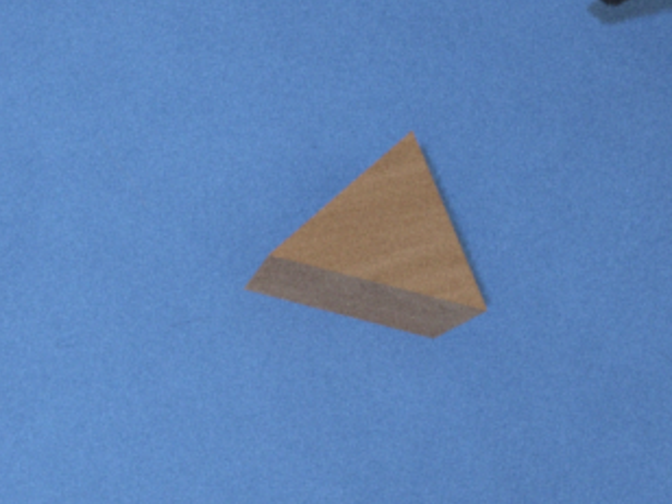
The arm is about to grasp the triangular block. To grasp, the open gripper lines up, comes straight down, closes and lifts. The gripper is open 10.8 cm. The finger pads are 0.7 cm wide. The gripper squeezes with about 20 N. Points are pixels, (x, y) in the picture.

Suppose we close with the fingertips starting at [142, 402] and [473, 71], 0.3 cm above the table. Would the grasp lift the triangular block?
Yes.
